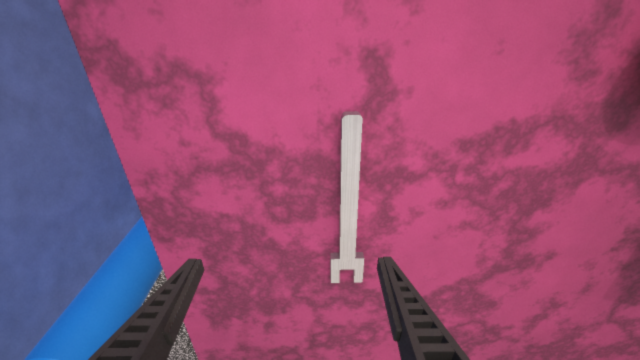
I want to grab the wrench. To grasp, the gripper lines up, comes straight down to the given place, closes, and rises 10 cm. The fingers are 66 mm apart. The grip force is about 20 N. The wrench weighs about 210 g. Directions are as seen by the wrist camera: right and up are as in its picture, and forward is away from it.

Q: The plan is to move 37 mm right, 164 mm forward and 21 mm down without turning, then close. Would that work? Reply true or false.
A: true

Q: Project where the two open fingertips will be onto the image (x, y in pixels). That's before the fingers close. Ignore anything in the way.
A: (311, 236) and (381, 235)

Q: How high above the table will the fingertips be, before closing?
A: 6 mm

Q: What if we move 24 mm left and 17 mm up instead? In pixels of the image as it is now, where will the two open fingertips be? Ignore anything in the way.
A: (139, 220) and (313, 218)
